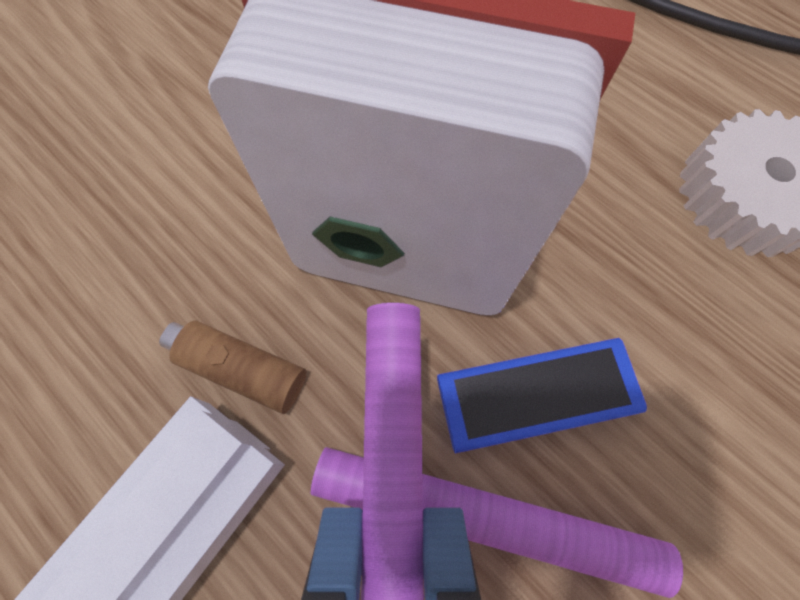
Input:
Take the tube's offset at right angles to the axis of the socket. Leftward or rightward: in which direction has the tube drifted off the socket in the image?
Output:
Rightward
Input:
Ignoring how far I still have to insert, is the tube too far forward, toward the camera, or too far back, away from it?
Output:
It's too far forward.
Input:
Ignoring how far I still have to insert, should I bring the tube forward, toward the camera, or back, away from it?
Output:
I should bring it back.
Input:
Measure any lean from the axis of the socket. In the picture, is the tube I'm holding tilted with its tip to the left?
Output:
Yes
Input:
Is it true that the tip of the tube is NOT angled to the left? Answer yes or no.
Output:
no
